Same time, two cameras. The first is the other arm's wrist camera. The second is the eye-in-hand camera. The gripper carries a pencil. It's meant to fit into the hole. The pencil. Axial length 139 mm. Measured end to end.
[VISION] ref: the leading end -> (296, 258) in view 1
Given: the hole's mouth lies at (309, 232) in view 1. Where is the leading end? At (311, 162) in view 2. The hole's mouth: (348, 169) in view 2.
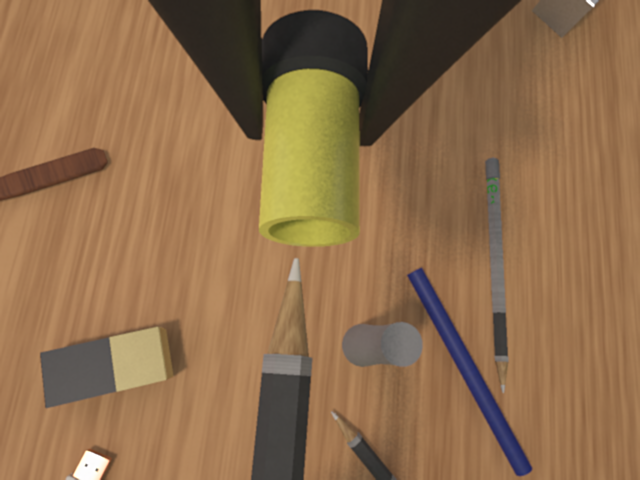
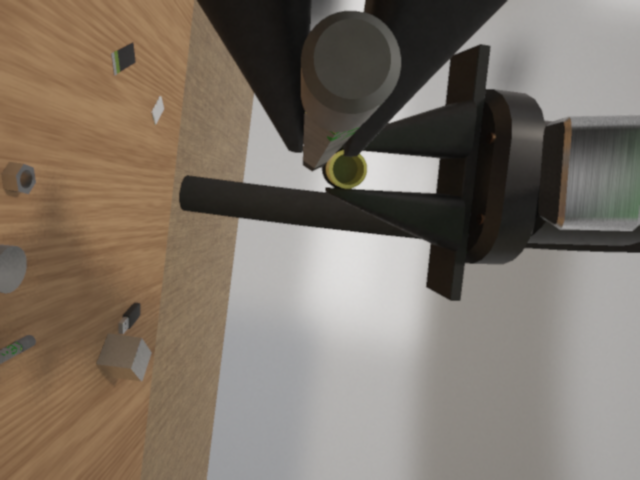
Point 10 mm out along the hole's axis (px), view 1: (307, 300)
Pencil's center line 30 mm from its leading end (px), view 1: (280, 442)
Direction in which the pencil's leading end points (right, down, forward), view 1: [0.07, -0.95, 0.30]
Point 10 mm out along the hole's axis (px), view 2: (351, 169)
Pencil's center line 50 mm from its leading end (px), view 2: (316, 152)
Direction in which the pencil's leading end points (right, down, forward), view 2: [-0.04, -0.10, 0.99]
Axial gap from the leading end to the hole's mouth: 0 mm
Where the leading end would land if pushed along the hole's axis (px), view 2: (311, 162)
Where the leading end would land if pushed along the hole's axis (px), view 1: (296, 256)
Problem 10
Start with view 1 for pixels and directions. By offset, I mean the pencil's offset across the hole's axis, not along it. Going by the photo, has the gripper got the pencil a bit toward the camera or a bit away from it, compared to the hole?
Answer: A bit away from the camera, 14 mm.
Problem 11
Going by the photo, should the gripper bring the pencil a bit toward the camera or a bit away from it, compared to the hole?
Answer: A bit toward the camera, 14 mm.
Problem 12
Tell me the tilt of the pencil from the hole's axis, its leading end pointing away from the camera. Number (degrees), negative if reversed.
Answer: 0
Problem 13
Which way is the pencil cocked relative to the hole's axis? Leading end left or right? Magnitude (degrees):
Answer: Right, 3°
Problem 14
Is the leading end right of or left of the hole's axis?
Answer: Left
